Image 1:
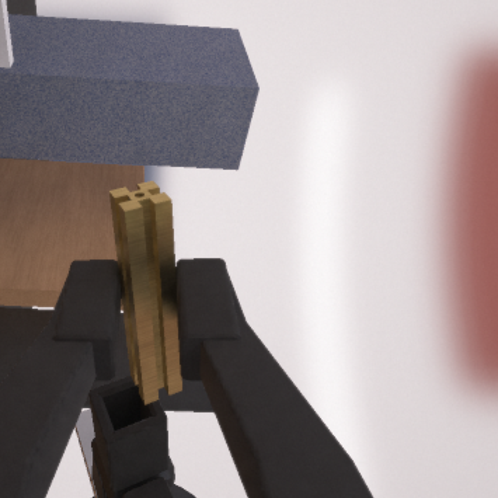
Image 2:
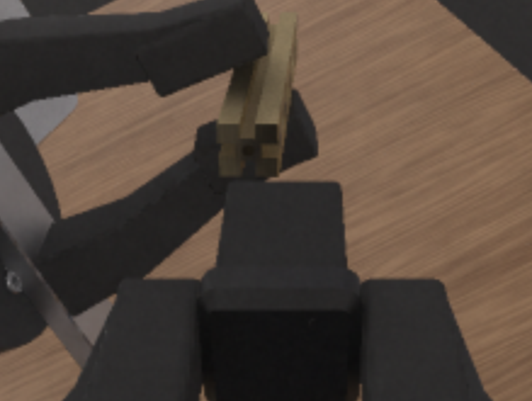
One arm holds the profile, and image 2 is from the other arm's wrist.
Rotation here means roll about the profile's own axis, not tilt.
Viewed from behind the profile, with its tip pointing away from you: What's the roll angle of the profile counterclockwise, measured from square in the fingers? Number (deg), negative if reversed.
23

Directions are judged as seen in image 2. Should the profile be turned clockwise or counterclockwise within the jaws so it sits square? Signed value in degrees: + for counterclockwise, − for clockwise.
23

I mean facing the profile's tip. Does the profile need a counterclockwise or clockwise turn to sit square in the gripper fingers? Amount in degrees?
23 deg counterclockwise
